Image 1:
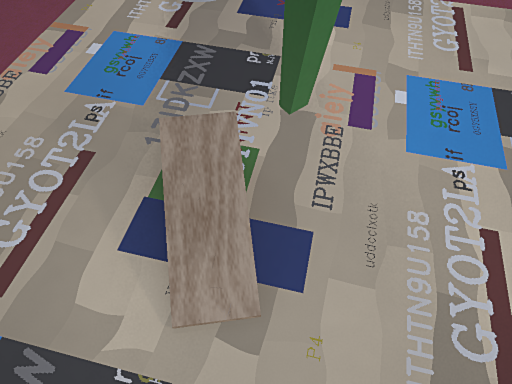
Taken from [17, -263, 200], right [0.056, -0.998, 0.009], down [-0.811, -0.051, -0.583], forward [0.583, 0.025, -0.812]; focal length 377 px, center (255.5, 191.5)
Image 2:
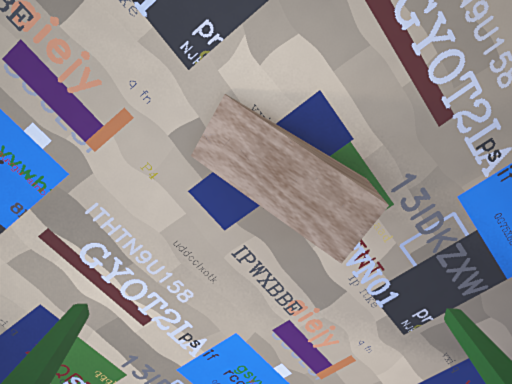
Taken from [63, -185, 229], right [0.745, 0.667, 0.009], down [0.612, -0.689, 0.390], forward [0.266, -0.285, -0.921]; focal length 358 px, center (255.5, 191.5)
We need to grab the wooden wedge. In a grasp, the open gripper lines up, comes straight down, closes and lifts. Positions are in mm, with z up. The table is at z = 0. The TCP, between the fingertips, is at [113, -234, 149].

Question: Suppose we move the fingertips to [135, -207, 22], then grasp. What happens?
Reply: It slips out of the fingers as they lift.
